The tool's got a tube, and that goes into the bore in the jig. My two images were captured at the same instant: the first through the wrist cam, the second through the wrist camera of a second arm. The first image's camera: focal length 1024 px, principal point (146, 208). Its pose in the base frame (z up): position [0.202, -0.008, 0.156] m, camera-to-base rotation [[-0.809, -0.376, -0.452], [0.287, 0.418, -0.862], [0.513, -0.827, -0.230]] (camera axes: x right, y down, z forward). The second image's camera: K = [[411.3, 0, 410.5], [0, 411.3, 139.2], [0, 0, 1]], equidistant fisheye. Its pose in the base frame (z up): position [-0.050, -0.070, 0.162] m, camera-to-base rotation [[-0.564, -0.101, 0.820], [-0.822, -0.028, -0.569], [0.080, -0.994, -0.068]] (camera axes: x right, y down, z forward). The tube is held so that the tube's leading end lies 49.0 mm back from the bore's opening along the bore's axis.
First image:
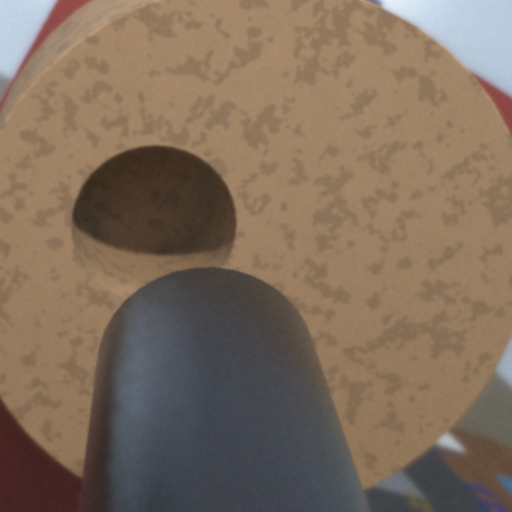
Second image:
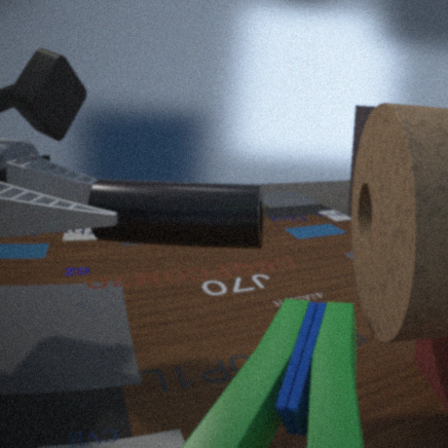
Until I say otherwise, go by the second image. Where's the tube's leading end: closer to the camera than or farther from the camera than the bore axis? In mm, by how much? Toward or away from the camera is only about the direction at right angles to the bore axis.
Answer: Closer, 4.5 mm
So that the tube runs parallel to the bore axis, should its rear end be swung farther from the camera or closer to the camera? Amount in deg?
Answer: Closer, 4°
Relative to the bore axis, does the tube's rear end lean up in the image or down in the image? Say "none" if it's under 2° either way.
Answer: none
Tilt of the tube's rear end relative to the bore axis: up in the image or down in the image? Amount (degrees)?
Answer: Down, 1°
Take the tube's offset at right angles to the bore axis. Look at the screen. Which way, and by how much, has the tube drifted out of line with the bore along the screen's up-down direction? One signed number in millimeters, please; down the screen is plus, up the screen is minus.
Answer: +2.6 mm
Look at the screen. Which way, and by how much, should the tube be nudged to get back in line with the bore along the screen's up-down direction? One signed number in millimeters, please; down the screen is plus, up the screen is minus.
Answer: -2.6 mm
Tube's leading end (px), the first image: (206, 369)
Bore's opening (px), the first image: (154, 226)
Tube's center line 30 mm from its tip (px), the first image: (219, 500)
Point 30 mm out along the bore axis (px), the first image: (167, 290)
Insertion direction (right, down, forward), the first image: [-0.06, -0.30, 0.95]
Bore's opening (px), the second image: (364, 213)
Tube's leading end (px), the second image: (261, 216)
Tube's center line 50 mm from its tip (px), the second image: (156, 213)
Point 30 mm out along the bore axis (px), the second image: (301, 212)
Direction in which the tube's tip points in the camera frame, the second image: [0.96, 0.02, 0.27]
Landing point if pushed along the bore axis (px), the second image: (366, 218)
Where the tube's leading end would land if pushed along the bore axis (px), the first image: (174, 245)
